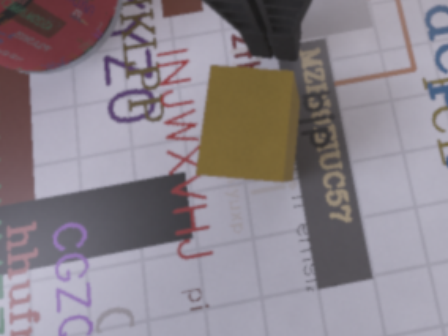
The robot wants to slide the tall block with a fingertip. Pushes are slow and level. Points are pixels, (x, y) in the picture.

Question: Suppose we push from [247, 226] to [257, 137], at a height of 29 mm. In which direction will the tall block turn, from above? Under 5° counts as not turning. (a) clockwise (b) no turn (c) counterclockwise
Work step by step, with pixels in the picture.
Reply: In the picture, it goes mostly up.
The center of mass is at [257, 131].
The push's line passes through the center of mass.
Pushing up, through the center of mass, slides it with almost no turn.
Answer: b
